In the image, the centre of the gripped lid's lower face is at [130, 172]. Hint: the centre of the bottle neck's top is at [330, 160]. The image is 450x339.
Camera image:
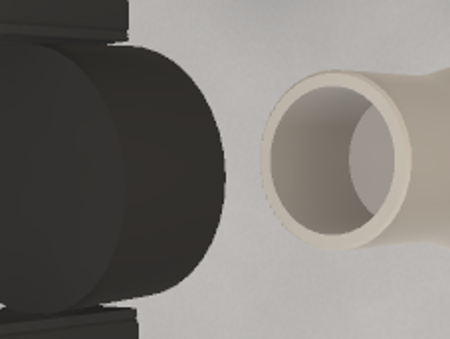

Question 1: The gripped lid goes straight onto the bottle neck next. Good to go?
No. Tilt the gripped lid's tail end 2° toward the top of the picture, pivoting on its leading end. Shift the gripped lid 8.3 mm toward the viewer. Then slide it straight on.
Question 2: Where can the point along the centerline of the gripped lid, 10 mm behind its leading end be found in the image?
[44, 179]
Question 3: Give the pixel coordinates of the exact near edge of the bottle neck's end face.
[409, 159]
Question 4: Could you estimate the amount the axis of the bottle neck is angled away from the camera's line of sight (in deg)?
33°
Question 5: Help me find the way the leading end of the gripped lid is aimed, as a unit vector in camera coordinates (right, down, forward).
[0.63, -0.10, 0.77]
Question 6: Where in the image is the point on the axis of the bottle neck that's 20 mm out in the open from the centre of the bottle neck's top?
[191, 163]
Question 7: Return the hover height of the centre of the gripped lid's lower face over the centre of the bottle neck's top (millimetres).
18.0 mm
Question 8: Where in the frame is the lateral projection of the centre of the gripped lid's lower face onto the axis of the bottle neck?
[207, 163]
